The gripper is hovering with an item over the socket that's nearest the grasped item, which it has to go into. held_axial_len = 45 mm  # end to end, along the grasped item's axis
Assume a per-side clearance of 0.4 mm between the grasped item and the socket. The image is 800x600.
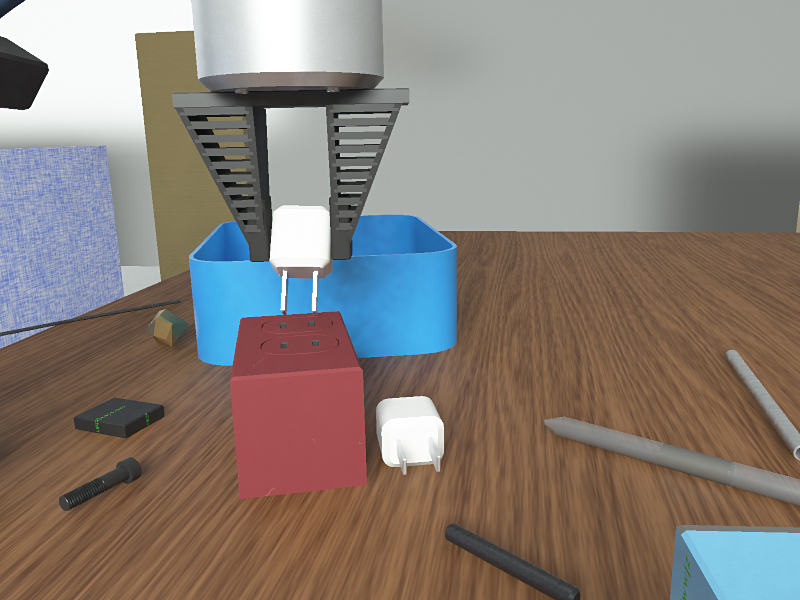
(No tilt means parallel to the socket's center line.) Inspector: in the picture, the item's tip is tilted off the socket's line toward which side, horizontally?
Left

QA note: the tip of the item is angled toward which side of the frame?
Left

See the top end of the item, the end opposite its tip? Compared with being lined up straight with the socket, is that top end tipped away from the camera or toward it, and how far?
Away from the camera, 30 degrees.

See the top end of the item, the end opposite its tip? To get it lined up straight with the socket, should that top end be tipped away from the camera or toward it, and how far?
Toward the camera, 30 degrees.

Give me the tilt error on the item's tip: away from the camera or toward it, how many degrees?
Toward the camera, 30°

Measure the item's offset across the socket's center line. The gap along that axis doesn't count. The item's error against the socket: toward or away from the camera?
Away

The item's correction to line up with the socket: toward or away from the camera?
Toward

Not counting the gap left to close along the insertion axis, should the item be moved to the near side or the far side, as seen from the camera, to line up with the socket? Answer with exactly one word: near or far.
near
